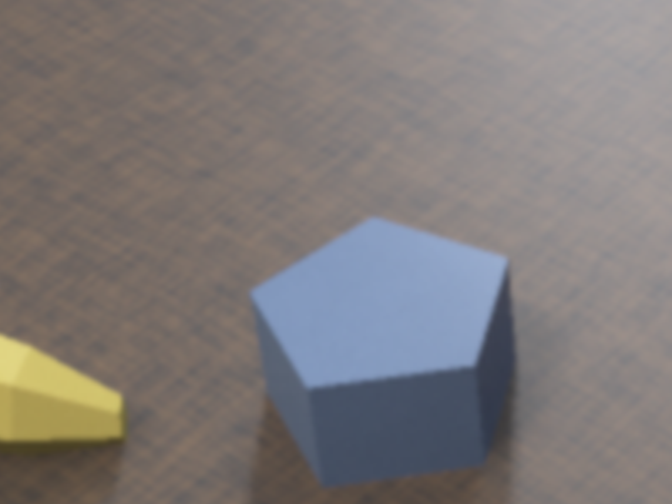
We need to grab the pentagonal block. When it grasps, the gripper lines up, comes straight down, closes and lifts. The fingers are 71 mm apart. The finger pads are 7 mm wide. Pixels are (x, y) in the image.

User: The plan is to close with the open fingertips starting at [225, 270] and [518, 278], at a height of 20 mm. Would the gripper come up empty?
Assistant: Yes
